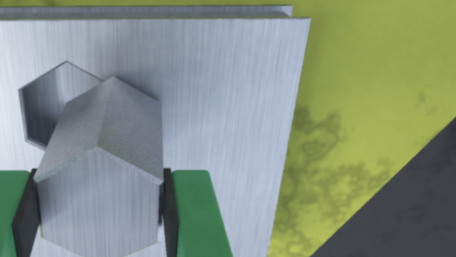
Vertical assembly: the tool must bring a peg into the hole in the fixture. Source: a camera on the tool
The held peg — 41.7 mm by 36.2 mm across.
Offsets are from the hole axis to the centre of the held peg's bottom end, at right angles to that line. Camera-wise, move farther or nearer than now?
Nearer

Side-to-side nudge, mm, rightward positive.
-18 mm

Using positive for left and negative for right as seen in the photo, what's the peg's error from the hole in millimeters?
-18 mm

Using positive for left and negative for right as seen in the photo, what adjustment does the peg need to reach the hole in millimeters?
+18 mm

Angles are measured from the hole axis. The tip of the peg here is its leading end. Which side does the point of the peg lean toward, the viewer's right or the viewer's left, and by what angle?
The viewer's right, 3°
